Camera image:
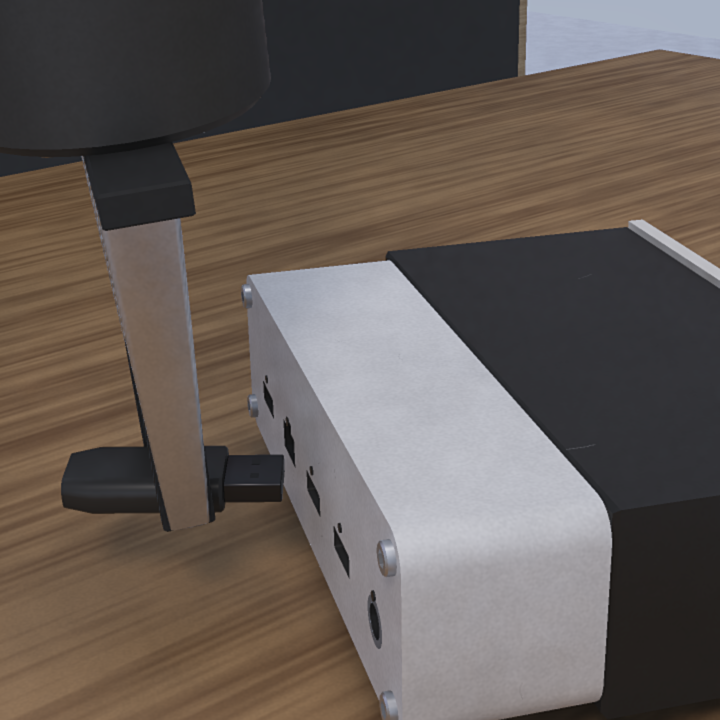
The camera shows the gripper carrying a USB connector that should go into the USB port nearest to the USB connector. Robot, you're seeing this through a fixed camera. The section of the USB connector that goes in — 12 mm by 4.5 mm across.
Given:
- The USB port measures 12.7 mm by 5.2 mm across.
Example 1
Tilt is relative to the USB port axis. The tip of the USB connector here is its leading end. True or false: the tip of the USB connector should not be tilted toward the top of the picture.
False

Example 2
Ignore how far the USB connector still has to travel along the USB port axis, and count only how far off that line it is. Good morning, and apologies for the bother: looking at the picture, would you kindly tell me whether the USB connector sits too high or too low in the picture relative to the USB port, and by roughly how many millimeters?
Too high, by 4.0 mm

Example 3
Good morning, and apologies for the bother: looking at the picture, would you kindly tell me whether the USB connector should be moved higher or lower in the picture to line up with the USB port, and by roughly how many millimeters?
Lower, by 4.0 mm

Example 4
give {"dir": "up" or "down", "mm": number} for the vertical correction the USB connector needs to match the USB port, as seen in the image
{"dir": "down", "mm": 4.0}

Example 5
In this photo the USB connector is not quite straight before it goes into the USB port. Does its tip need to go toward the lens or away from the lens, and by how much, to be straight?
Away from the lens, 13°

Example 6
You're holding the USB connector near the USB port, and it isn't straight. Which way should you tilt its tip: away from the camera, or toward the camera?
away

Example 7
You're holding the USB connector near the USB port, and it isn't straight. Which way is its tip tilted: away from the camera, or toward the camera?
toward
